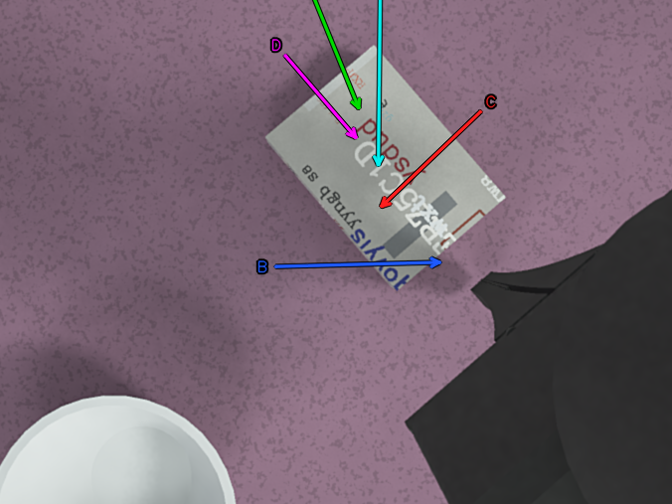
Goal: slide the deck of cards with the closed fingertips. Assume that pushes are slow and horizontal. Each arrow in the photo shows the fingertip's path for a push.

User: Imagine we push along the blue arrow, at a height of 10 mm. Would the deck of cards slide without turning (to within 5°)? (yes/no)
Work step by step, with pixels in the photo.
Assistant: The push goes from (275, 266) to (439, 262).
In the photo, it goes mostly right.
The center of mass is at (382, 169).
The push's line passes below the center of mass.
Pushing right, below the center of mass, turns it counterclockwise.
Answer: no
